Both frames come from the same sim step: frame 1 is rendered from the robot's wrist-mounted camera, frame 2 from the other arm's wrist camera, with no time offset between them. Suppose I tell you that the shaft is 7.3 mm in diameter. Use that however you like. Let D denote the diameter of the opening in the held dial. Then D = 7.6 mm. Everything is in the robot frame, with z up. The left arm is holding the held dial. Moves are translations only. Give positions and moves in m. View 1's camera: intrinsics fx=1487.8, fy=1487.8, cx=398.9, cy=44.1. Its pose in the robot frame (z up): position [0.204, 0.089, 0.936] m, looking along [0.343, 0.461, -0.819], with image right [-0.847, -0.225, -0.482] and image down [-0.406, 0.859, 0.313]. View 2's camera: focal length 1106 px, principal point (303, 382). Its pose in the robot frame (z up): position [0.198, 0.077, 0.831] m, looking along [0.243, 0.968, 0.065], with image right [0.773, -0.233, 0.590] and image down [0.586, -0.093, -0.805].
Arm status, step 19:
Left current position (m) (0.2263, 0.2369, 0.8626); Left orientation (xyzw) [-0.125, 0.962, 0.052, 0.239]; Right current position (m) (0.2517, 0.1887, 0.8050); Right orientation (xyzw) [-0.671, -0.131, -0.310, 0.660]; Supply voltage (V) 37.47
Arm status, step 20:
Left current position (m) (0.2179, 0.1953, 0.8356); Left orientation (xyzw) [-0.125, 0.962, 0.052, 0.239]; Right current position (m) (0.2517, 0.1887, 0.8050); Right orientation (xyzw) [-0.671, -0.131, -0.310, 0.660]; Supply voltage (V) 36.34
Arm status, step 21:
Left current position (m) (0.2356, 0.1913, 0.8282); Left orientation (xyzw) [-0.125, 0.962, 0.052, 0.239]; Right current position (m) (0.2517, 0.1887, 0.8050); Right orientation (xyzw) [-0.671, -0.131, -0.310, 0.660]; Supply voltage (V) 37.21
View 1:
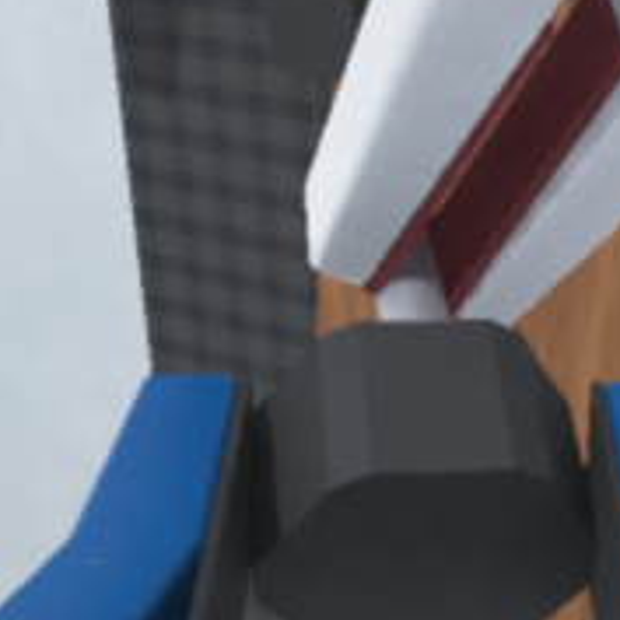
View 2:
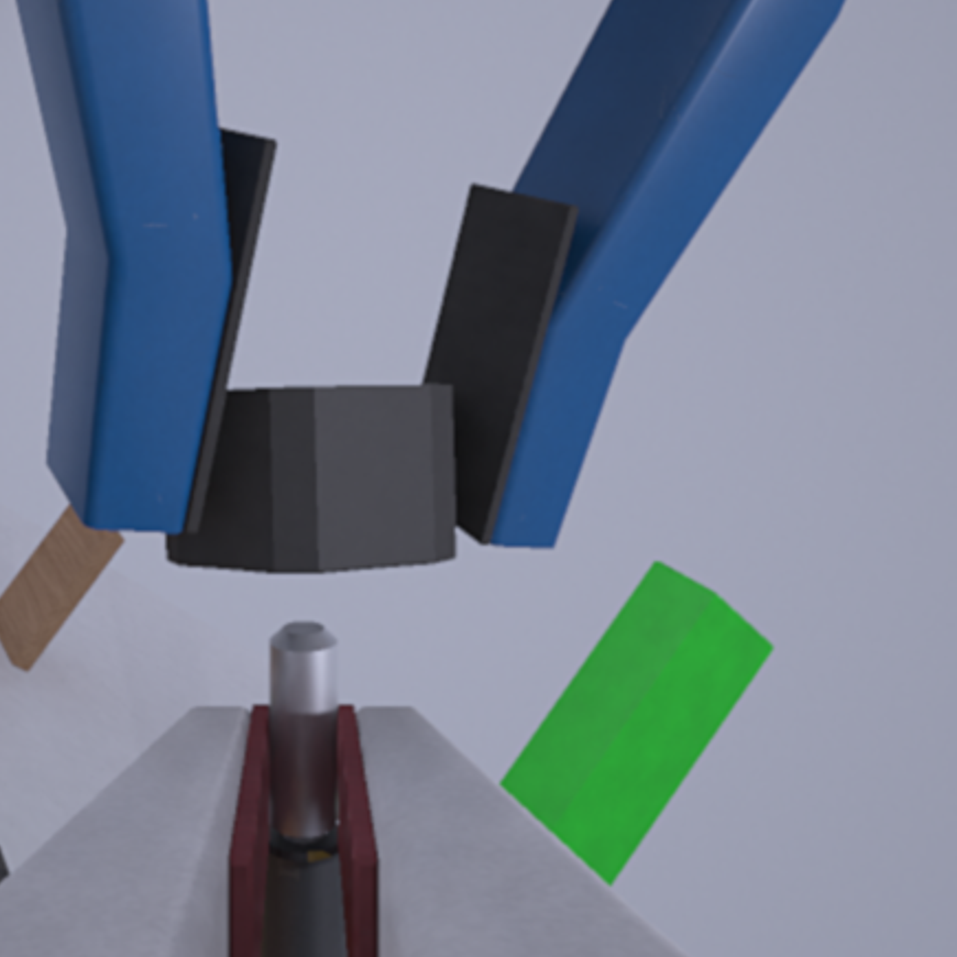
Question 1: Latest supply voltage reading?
37.21 V

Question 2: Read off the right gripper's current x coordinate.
0.2517

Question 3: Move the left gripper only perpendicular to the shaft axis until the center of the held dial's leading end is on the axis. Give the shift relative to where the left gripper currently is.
(-0.0015, -0.0022, -0.0011)
